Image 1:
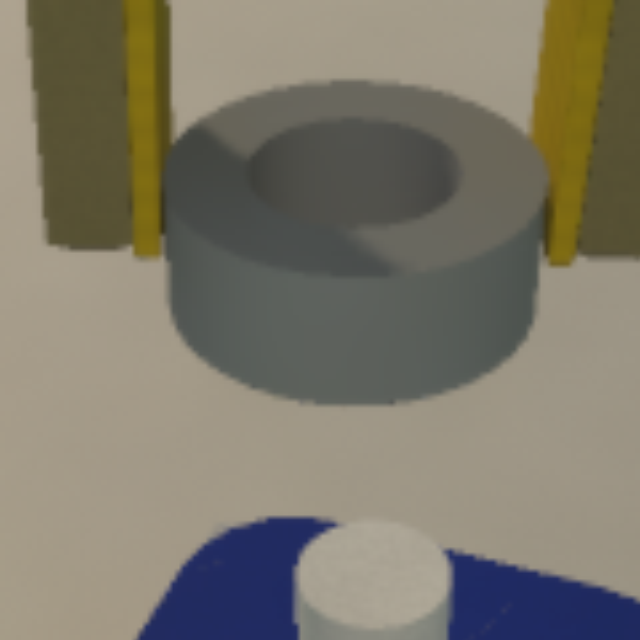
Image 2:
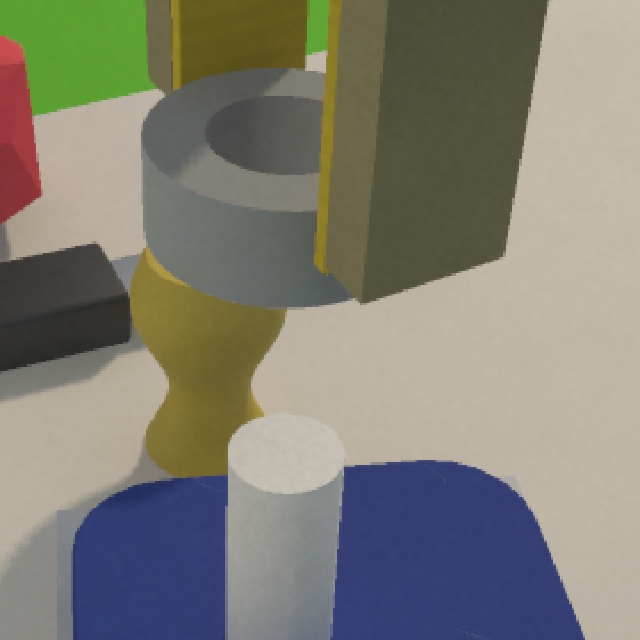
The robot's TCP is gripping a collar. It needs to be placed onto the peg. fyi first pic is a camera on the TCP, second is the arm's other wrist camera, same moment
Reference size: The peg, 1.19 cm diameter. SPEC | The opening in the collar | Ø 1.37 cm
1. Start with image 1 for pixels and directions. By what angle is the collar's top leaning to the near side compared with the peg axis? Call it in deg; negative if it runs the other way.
-1
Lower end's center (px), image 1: [351, 297]
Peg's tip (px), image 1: [373, 572]
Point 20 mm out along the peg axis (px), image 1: [377, 363]
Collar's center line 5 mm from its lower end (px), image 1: [353, 234]
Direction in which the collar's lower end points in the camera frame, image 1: [0.01, 0.78, 0.62]
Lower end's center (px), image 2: [280, 229]
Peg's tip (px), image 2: [286, 452]
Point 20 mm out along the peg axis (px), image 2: [292, 291]
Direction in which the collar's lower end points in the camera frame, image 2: [-0.03, 0.79, 0.62]
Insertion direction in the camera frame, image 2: [-0.01, 0.79, 0.61]
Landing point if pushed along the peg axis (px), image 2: [273, 443]
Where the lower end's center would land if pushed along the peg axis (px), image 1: [350, 577]
